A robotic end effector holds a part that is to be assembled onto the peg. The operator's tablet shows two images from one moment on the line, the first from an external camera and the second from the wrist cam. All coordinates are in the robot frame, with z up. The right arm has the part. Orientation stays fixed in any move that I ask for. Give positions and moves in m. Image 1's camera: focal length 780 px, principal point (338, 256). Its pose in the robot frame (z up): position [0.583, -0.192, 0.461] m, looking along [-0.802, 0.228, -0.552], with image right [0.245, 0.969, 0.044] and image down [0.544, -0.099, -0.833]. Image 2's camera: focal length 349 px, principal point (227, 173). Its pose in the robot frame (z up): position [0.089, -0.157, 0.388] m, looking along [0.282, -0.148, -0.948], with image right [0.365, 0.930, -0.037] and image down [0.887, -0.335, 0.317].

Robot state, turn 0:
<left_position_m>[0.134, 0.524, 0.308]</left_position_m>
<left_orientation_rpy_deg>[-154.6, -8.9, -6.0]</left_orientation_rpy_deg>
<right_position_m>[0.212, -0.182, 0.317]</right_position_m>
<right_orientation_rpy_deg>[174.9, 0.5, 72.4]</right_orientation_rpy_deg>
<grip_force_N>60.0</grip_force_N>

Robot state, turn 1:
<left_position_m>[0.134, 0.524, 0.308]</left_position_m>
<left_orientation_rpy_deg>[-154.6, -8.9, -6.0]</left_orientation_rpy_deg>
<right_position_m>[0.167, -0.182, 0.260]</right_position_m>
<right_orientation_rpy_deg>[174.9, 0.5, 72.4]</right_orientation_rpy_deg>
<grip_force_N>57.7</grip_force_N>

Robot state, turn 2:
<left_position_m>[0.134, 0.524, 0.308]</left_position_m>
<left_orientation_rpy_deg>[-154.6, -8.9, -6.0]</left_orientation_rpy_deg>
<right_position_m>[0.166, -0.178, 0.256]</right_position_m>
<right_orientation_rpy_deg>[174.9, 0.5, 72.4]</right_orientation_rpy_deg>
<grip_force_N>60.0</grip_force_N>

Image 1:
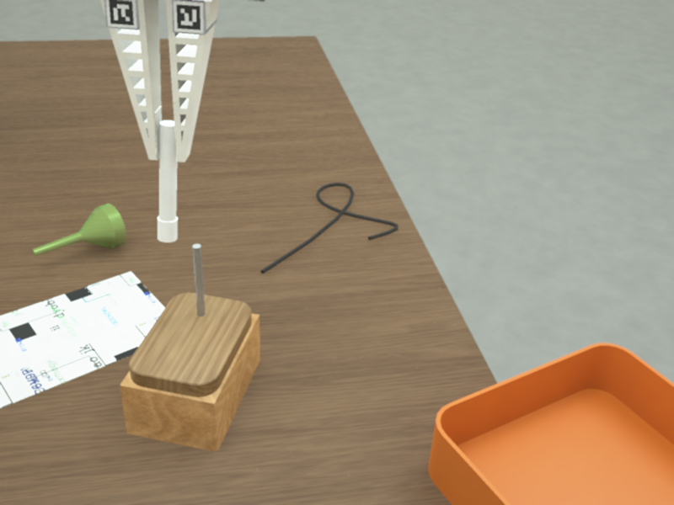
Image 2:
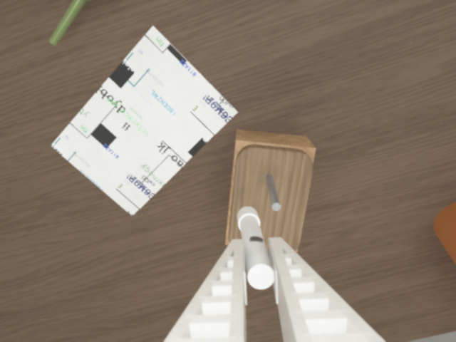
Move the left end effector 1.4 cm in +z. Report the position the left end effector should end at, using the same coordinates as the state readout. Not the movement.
[0.134, 0.524, 0.322]
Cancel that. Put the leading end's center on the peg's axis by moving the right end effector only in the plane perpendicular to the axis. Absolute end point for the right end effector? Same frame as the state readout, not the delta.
[0.169, -0.161, 0.256]
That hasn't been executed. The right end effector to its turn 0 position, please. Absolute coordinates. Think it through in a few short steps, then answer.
Now at [0.166, -0.178, 0.256]
Move by [0.046, -0.004, 0.061]
x: 0.166 + 0.046 = 0.212
y: -0.178 - 0.004 = -0.182
z: 0.256 + 0.061 = 0.317
So: [0.212, -0.182, 0.317]
